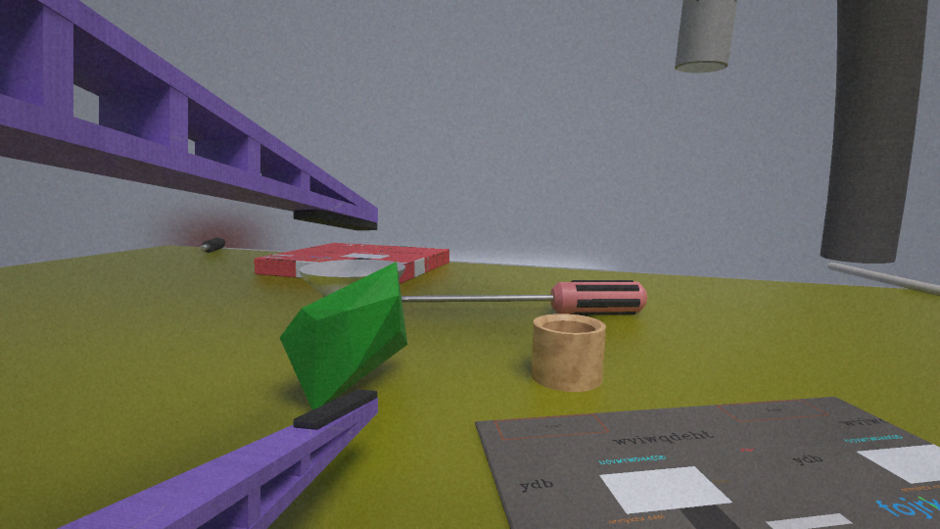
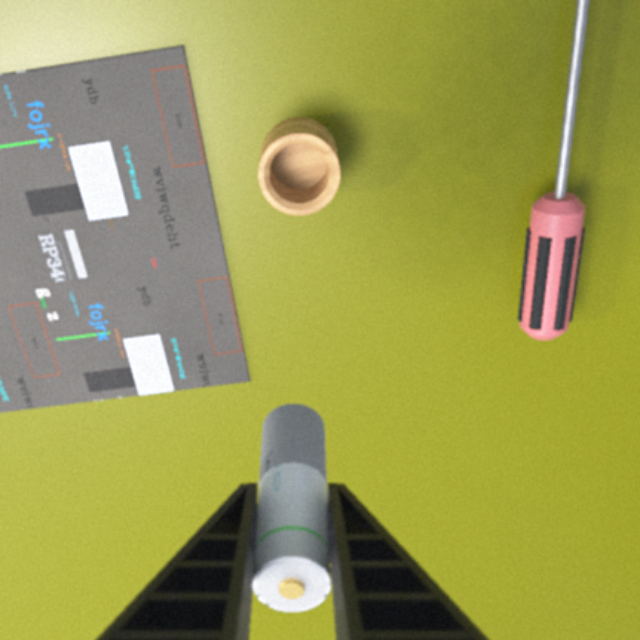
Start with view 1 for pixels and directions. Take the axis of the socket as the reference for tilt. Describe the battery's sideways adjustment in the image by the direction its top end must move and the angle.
Left, 2.2°
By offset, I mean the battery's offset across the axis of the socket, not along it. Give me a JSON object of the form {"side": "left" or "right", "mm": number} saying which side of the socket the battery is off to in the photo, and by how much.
{"side": "right", "mm": 33.1}
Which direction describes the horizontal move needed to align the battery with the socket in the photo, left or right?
Left
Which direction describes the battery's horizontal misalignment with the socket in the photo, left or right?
Right
